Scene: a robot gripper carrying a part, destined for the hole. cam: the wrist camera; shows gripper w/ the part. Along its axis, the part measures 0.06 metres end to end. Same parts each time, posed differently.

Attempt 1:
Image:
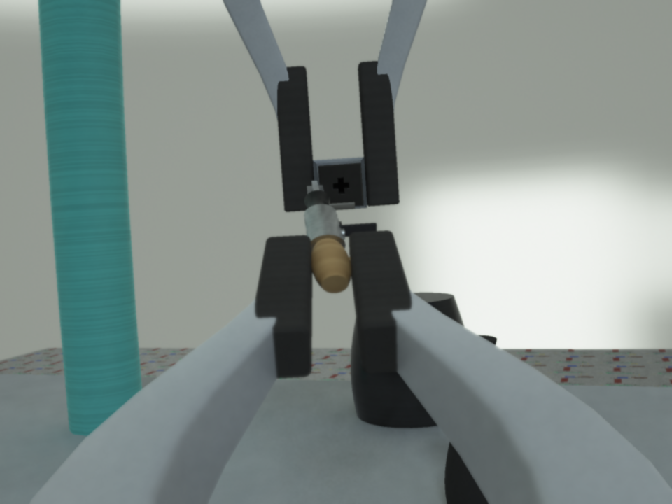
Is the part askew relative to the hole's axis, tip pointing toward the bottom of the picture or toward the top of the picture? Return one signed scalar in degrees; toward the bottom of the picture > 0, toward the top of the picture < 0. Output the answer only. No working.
-14.1
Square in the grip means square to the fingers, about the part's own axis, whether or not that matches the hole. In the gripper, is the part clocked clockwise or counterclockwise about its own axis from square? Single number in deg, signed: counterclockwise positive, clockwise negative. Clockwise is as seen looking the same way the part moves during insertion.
-0.5
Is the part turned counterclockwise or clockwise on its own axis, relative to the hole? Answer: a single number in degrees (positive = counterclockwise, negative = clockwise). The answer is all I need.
-1.0
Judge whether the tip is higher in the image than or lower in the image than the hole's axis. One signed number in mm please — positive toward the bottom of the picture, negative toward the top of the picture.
+0.4
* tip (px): [314, 188]
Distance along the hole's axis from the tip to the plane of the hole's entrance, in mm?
Hard to tell when looking along the axis: probably 0 to 12 mm. A side view would help.

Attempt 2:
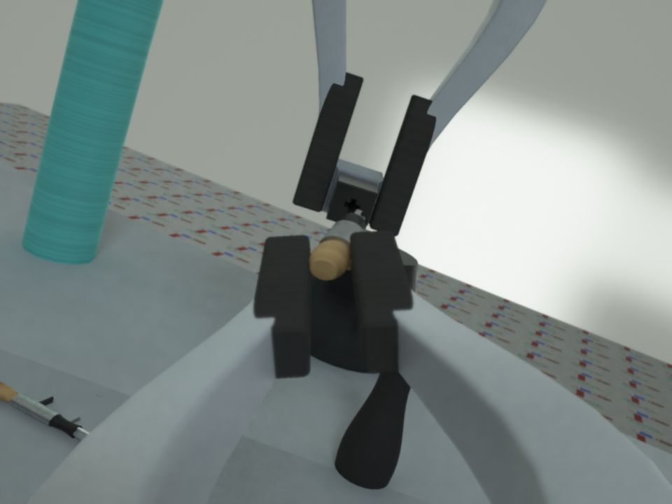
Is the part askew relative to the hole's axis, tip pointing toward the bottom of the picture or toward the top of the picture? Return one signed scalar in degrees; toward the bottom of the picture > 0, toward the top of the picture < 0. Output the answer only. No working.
+6.2
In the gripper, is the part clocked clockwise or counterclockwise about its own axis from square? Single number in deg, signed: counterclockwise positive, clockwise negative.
-20.3
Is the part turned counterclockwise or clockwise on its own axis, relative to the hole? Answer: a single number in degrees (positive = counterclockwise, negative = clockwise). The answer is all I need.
+0.9
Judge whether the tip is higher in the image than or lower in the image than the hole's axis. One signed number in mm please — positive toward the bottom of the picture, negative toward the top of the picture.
+0.8
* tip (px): [357, 217]
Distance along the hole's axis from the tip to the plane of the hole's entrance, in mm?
Hard to tell when looking along the axis: probably 0 to 17 mm. A side view would help.

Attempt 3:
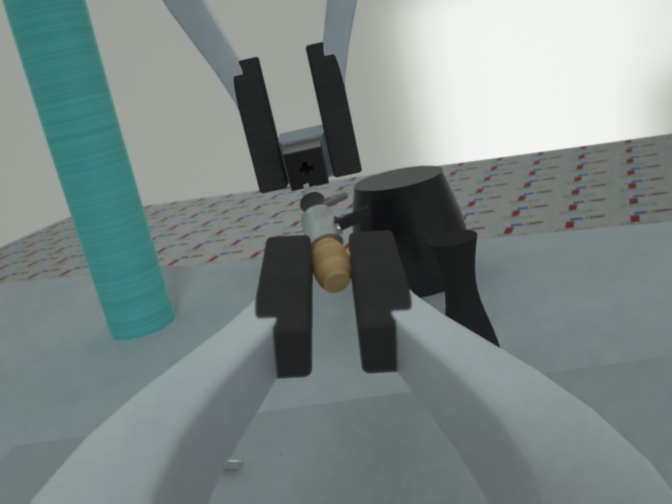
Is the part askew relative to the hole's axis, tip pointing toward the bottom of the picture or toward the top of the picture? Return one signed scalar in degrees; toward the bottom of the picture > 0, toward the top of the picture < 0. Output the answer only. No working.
+0.9
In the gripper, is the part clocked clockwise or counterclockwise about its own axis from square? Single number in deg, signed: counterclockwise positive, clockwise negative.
+21.0
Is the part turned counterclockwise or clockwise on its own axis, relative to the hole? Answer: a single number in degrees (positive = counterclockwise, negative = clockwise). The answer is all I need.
+11.6
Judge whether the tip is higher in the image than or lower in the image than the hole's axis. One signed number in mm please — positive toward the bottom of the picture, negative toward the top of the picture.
-0.5
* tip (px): [308, 190]
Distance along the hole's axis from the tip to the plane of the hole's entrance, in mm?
Hard to tell when looking along the axis: probably 11 to 32 mm. A side view would help.

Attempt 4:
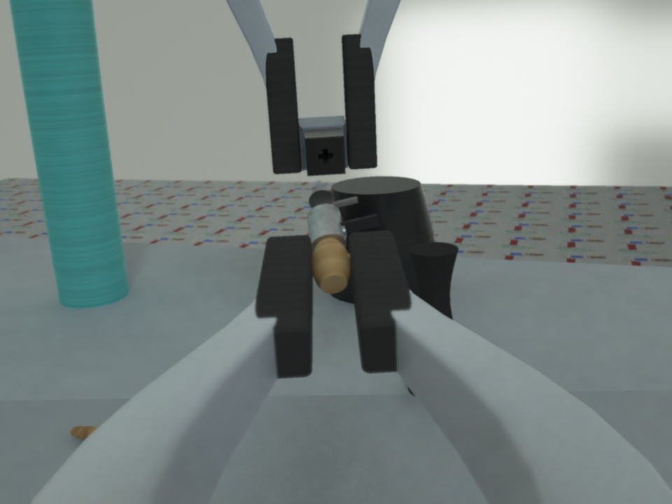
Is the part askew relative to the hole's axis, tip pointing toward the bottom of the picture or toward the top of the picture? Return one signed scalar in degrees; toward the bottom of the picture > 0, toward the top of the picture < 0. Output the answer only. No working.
0.0
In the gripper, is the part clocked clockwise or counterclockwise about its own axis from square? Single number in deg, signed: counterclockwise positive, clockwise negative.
+10.1
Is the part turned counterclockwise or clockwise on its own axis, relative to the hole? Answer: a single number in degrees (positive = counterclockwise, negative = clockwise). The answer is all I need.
+10.1
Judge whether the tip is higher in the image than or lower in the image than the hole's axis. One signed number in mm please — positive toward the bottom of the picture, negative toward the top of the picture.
+2.3
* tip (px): [319, 187]
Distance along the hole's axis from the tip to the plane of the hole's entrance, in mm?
Hard to tell when looking along the axis: probably 12 to 34 mm. A side view would help.

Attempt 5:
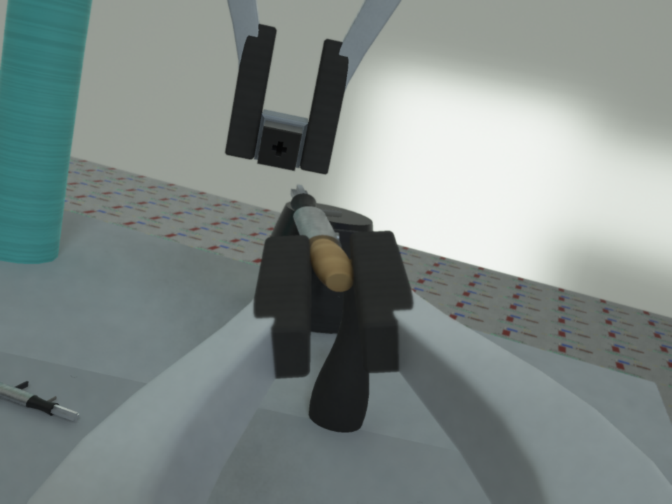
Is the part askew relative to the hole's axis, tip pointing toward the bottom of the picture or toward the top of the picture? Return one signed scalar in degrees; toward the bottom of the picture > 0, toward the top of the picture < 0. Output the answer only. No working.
-1.5
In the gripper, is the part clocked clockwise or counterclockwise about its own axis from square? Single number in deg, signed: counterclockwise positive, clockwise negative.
-11.7
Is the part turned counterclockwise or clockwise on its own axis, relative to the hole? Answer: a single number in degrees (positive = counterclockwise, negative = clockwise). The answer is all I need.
+3.3
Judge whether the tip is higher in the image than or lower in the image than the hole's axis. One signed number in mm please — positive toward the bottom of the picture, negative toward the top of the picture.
+6.3
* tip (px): [298, 192]
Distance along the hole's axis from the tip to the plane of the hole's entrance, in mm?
Hard to tell when looking along the axis: probably 14 to 36 mm. A side view would help.

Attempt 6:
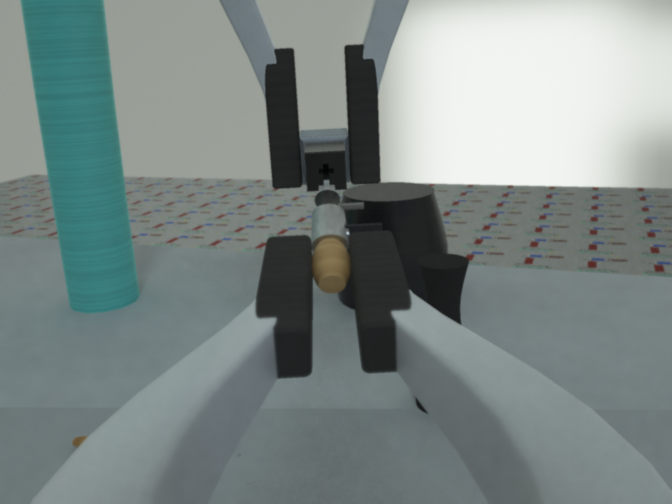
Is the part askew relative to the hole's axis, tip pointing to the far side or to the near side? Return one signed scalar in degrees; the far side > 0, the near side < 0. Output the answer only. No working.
0.0
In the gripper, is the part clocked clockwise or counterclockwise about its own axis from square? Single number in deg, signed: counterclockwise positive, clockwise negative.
0.0
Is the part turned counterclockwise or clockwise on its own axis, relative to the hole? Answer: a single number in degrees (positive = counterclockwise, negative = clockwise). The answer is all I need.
0.0
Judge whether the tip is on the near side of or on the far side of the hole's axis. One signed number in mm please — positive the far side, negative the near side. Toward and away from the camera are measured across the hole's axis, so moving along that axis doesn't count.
0.0
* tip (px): [326, 187]
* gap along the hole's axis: 15.5 mm

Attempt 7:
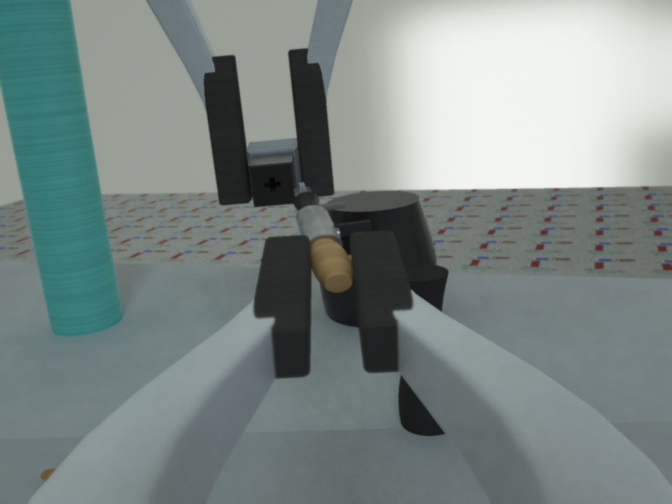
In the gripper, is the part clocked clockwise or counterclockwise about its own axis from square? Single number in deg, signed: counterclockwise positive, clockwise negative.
+2.3
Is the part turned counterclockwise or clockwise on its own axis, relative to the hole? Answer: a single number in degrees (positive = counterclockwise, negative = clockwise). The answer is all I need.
+0.3
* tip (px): [301, 190]
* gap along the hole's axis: 2.4 mm

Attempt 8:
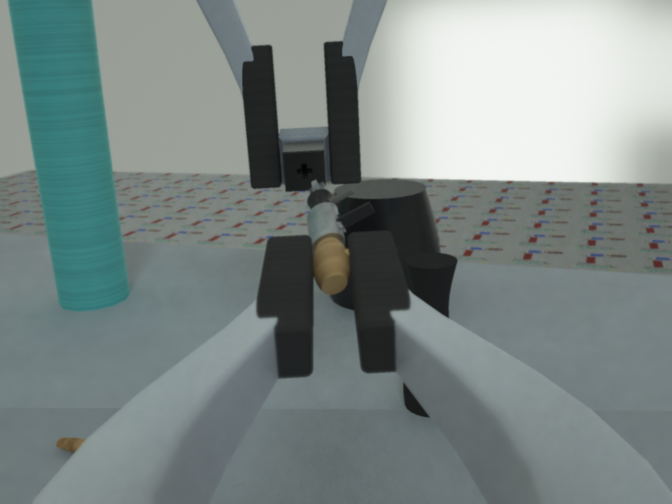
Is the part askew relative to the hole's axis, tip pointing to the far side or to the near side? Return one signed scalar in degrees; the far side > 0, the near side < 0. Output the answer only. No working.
+0.3
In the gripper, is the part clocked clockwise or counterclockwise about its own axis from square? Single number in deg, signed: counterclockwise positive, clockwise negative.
+25.4
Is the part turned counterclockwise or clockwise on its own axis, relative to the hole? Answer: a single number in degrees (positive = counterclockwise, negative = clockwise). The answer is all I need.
+25.4
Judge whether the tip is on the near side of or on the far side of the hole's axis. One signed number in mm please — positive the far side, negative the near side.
+0.7
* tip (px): [317, 187]
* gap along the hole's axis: 11.8 mm
